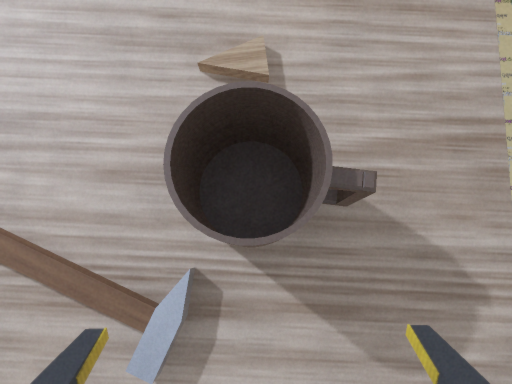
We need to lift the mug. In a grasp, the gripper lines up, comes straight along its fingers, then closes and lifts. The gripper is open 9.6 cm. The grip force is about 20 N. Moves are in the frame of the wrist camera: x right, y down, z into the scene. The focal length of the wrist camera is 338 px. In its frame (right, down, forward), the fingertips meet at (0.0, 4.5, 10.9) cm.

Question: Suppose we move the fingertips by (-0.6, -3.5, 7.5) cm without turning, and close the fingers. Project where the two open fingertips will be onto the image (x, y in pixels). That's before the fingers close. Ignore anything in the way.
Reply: (158, 211) and (334, 209)

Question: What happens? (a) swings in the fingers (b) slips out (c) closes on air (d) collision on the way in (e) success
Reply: b
